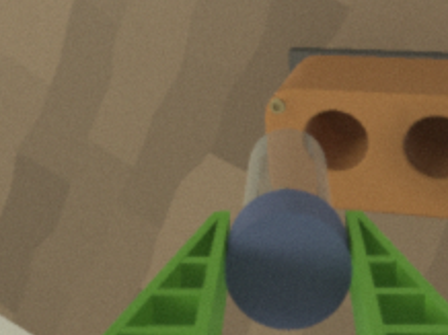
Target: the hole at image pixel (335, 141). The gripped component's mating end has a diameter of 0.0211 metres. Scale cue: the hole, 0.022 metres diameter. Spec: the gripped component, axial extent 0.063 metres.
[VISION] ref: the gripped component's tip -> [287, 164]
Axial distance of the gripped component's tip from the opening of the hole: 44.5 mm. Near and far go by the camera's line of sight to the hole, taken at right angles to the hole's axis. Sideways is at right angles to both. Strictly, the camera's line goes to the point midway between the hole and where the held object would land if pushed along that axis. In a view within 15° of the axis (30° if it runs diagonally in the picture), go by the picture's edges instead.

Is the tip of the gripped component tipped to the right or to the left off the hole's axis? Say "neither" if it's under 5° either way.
Left
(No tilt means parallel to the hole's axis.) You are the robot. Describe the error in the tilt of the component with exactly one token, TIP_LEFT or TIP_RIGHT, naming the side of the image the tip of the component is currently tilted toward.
TIP_LEFT
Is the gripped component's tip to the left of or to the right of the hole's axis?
Left
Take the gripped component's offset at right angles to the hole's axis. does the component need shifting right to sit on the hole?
yes
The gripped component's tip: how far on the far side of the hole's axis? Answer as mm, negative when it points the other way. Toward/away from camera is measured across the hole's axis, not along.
-9.9
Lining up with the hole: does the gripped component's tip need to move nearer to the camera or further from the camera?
Further
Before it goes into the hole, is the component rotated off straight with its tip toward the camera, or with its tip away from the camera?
It's rotated with its tip away from the camera.
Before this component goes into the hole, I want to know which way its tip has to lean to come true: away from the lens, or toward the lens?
Toward the lens
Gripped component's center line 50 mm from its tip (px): [288, 243]
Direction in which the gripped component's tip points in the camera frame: [0.01, -0.20, 0.98]
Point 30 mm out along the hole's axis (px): [314, 183]
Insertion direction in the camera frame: [0.28, -0.31, 0.91]
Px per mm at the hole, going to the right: 3.0
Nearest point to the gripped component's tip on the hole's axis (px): [302, 207]
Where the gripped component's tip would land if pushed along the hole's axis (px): [323, 104]
